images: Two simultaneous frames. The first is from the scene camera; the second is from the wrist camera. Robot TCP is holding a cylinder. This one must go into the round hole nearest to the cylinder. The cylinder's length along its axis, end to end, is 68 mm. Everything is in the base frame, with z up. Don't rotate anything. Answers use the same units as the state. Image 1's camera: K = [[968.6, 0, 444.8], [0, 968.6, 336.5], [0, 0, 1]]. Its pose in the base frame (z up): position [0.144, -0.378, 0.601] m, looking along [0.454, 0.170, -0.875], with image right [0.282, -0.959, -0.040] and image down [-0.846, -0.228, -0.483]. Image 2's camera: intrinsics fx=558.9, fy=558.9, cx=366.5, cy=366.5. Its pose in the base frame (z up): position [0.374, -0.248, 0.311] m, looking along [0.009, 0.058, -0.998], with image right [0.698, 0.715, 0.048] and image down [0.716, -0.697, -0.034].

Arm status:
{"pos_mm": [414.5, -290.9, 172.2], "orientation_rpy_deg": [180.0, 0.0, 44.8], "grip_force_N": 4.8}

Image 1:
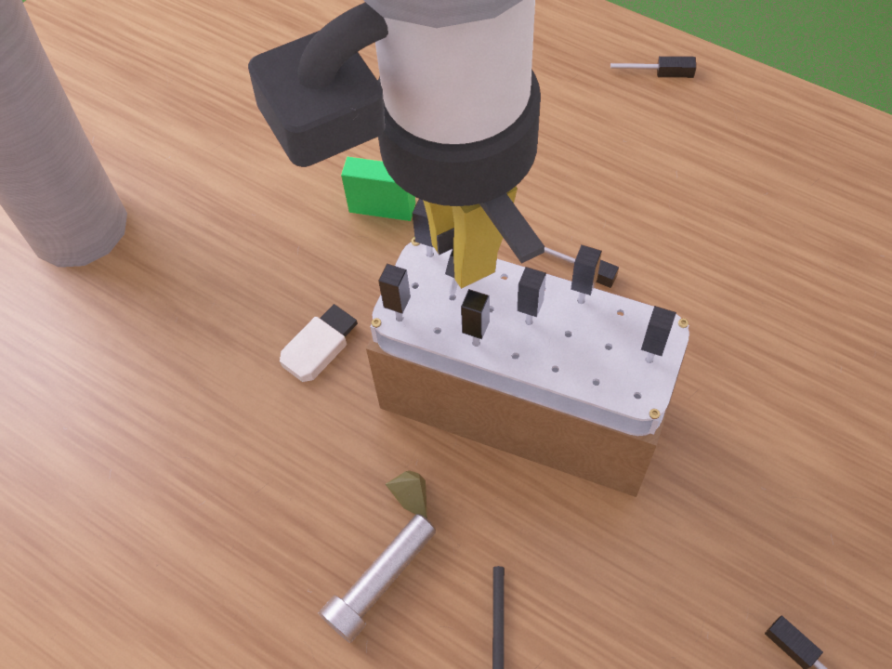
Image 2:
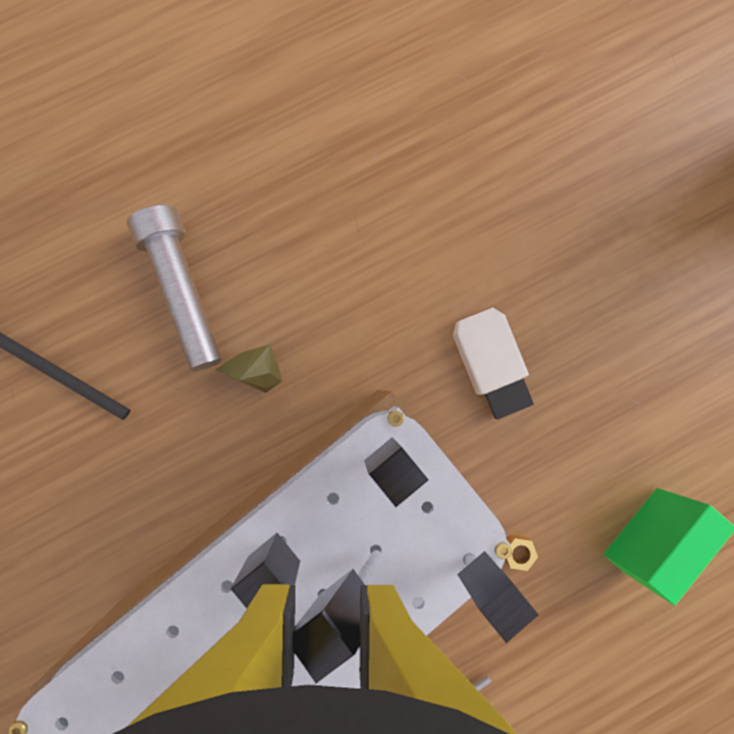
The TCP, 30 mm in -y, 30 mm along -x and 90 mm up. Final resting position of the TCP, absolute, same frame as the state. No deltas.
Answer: [384.5, -320.9, 262.2]
